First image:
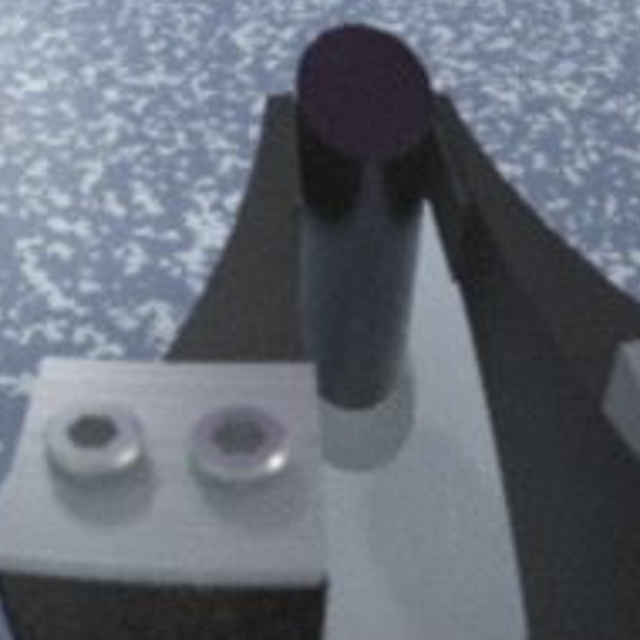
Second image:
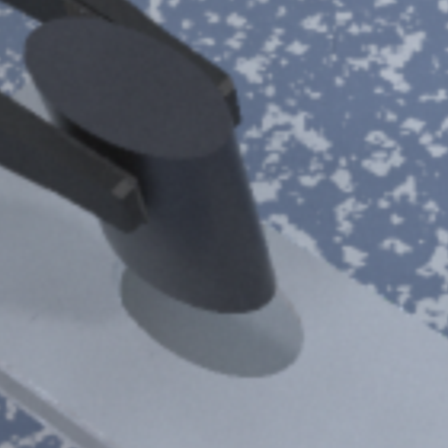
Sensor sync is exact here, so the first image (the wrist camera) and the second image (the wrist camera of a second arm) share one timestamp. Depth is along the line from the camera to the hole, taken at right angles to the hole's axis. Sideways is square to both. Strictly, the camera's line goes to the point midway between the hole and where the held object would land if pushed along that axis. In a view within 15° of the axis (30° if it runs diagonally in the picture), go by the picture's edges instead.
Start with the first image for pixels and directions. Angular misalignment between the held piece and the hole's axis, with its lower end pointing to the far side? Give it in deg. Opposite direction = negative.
0.0
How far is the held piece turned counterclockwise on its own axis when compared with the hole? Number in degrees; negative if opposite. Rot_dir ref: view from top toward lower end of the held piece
0.0
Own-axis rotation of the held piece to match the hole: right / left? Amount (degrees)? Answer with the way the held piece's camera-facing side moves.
0.0 deg
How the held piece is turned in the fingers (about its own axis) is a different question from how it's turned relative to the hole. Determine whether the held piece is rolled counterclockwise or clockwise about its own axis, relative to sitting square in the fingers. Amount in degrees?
Clockwise, 1.3 deg
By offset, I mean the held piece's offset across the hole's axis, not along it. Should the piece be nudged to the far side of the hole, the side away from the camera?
Yes
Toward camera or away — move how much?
2.1 mm away from the camera.
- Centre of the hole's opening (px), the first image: [351, 377]
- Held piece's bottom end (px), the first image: [348, 323]
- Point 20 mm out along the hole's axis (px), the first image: [358, 290]
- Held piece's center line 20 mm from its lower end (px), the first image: [355, 223]
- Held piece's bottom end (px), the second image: [187, 248]
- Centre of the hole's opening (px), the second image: [206, 303]
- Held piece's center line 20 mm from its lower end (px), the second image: [161, 179]
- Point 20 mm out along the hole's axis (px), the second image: [184, 243]
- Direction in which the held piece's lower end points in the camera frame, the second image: [-0.01, 0.53, 0.85]
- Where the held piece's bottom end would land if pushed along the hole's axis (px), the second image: [203, 292]
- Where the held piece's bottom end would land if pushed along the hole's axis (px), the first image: [343, 386]
